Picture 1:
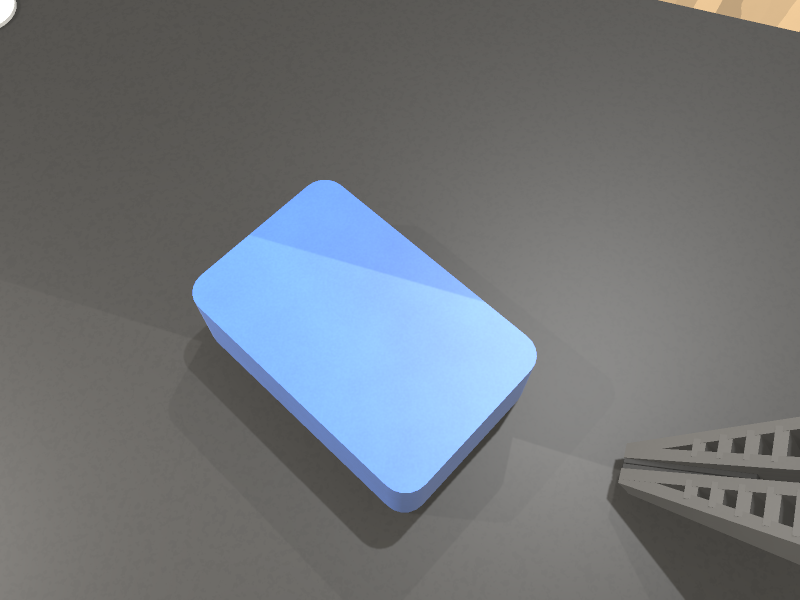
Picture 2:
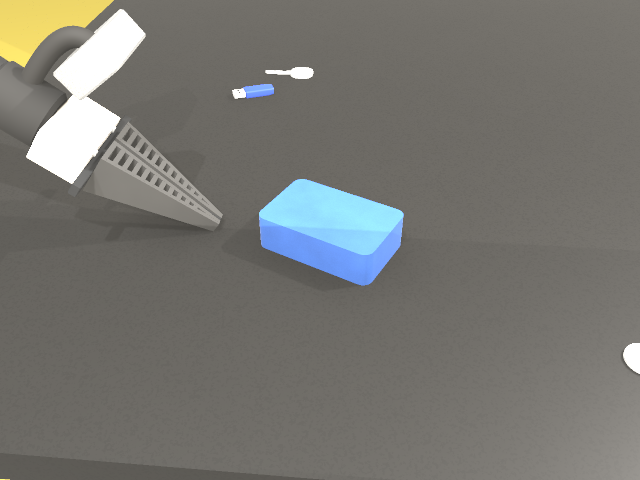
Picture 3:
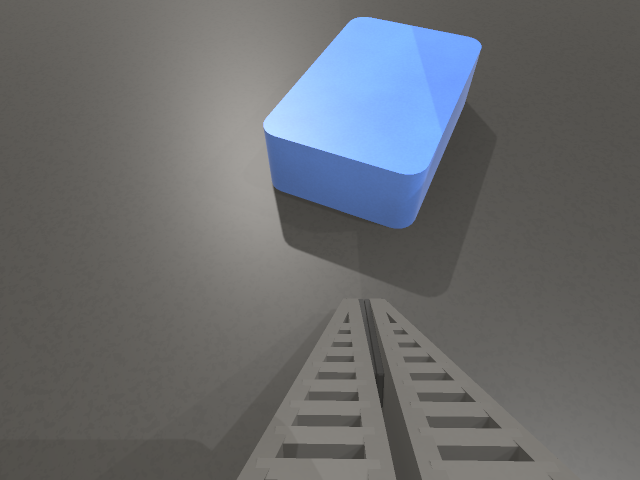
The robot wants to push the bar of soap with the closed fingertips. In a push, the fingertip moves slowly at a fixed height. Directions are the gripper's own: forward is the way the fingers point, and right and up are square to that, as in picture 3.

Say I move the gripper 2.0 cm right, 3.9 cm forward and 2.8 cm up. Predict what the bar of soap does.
It slides, and turns counterclockwise by about 5° (seen from above).
